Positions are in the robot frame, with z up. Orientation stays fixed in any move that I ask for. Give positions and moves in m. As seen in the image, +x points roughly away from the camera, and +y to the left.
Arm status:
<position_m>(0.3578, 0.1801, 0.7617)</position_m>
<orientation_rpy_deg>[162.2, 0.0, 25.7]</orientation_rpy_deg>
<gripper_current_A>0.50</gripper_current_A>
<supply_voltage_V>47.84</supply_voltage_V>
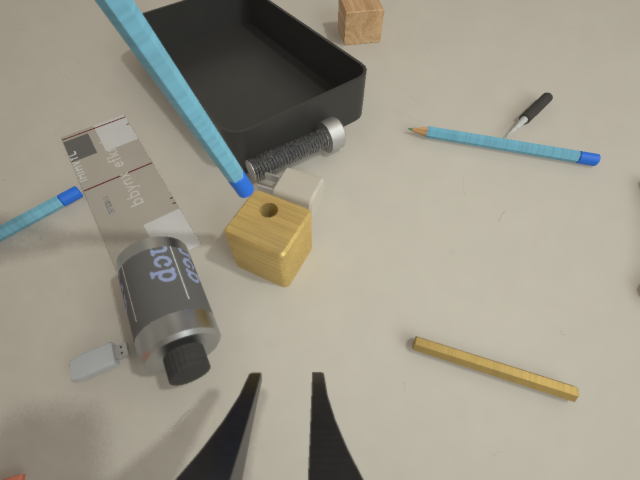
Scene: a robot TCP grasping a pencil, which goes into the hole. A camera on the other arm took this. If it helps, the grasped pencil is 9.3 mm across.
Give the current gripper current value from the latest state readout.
0.50 A

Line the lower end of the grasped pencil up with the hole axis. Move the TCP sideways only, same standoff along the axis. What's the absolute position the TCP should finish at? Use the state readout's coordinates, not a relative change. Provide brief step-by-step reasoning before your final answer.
Now at (0.3578, 0.1801, 0.7617)
Move by (0.0037, -0.0095, 0.0000)
x: 0.3578 + 0.0037 = 0.3615
y: 0.1801 - 0.0095 = 0.1706
z: 0.7617 + 0.0000 = 0.7617
=> (0.3615, 0.1706, 0.7617)
